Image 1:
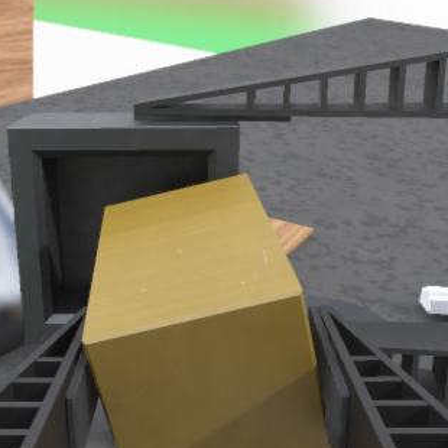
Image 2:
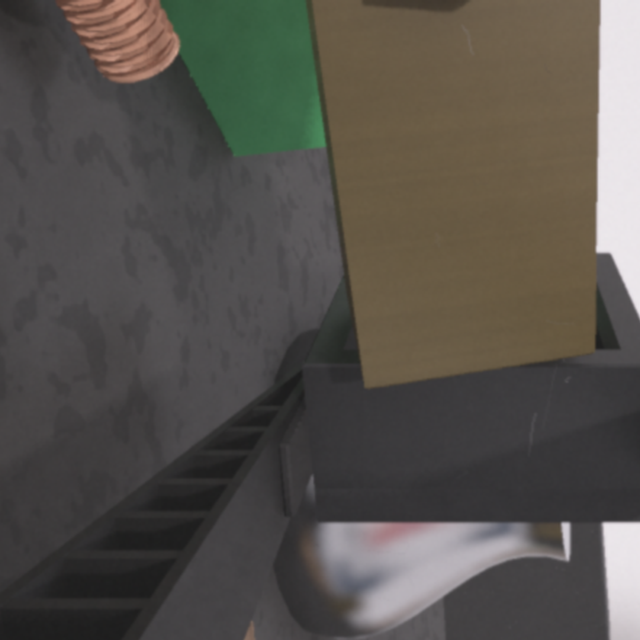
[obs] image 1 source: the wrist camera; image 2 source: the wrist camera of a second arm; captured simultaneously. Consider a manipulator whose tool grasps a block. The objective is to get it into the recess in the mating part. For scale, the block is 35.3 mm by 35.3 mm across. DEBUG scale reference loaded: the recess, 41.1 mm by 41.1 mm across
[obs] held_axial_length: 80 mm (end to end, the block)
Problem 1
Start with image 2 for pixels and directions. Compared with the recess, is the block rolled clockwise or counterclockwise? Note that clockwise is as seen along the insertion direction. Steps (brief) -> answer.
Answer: Across its tip, its midline runs from [358, 337] to [557, 308]
Matched to the recess, that would run from [358, 327] to [561, 318]
So it's rolled about 13° counterclockwise
So: Counterclockwise

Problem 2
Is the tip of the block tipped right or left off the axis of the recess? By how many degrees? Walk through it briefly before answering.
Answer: Tip at [459, 322]
30 mm back along its center line: [447, 144]
If it were straight, that would be at [457, 141]
The difference has a component of 10.0 px left
At about 6.58 px/mm, that's 10.0 / 6.58 = 1.5 mm
Its rear end leans asin(1.5 / 30) = 3° that way, so its tip points right
So: 3° right

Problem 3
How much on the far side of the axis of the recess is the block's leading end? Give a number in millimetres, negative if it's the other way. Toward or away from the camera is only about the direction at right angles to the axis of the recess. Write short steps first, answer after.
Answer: Image 2: tip at [459, 322], recess at [482, 299]
Image 1: tip at [191, 256], recess at [127, 240]
Let g be the gap along the axis, d the offset away from image 2's camera, and s the offset to the right in image 2
s ≈ -4.0 mm
In image 2 it looks -3.9 mm out along the axis: 0.93 g + 0.36 d = -3.9
In image 1 it looks 16.6 mm across the axis (right is positive): -0.93 d - 0.36 s = 16.6
Solving: g = 2.1 mm, d = -16.3 mm
So: -16.3

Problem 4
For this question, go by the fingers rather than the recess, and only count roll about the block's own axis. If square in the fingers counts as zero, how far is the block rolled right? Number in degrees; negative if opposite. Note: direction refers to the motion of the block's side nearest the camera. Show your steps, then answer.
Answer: Across its tip, its midline runs from [358, 337] to [557, 308]
Square in the fingers, that would run from [358, 327] to [561, 317]
So it's rolled about 12° right
So: 12

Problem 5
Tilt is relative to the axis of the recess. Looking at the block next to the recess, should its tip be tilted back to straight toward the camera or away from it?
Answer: Its tip should be tilted back toward the camera.

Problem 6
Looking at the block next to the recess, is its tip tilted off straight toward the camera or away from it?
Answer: Its tip is tilted off away from the camera.
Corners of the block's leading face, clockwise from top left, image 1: [108, 207], [244, 175], [270, 302], [142, 331]
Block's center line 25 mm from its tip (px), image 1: [197, 292]
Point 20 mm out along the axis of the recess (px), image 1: [119, 262]
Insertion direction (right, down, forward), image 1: [0.01, -0.34, 0.94]
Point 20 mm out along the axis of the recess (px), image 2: [482, 193]
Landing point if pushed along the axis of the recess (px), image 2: [460, 334]
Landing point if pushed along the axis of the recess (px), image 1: [192, 254]

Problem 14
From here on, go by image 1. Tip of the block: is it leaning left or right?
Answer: Left.

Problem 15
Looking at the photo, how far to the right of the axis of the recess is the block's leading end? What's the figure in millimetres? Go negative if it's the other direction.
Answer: 16.8
